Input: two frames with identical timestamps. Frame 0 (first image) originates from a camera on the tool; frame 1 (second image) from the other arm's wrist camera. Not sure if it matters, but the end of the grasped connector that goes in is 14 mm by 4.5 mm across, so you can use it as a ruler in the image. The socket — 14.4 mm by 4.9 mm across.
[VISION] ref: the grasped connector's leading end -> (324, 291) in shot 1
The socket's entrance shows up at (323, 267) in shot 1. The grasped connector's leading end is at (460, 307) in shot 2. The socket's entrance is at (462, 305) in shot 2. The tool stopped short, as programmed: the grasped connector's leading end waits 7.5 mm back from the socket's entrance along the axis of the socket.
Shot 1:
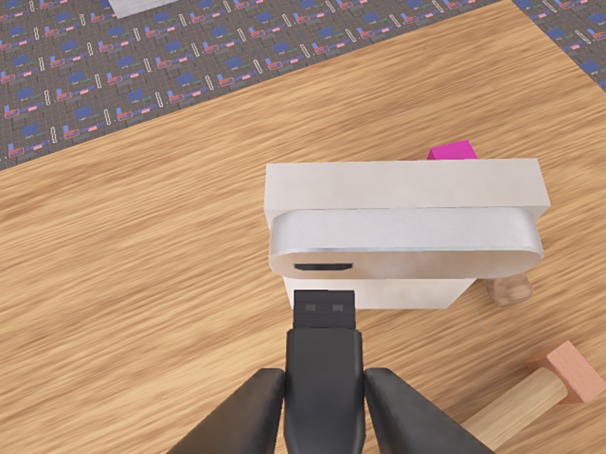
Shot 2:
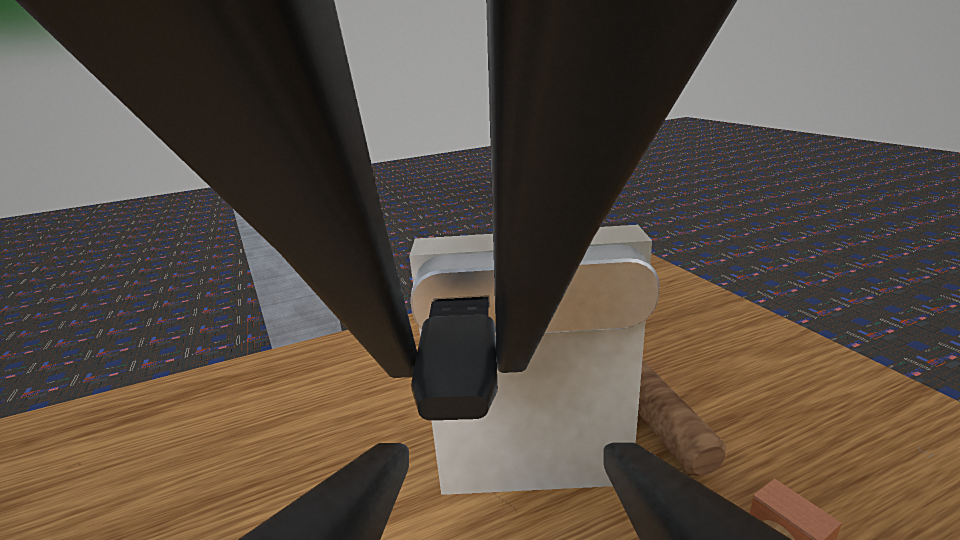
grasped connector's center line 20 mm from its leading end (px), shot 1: (324, 382)
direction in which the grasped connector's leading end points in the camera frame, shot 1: [0.02, -0.91, 0.40]
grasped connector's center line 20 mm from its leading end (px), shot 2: (456, 356)
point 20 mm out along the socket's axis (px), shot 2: (459, 347)
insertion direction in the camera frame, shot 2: [0.00, -0.41, 0.91]
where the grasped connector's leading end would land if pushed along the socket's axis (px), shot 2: (461, 294)
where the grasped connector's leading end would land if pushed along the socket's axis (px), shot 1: (323, 261)

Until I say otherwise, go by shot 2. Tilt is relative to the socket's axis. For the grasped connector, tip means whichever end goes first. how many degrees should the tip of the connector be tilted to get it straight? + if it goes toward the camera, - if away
-2°

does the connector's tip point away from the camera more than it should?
no

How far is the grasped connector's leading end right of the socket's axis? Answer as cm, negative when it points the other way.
-0.04

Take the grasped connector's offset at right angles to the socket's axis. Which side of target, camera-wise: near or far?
Near.

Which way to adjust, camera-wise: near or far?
Far.

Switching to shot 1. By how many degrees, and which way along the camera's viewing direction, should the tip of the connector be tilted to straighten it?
2° away from the camera

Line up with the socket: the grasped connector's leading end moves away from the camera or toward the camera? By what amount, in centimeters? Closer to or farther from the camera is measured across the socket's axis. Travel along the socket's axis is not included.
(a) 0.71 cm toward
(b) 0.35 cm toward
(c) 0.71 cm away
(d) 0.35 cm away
d

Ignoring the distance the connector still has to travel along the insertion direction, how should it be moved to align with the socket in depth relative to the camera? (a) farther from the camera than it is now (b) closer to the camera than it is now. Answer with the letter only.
a
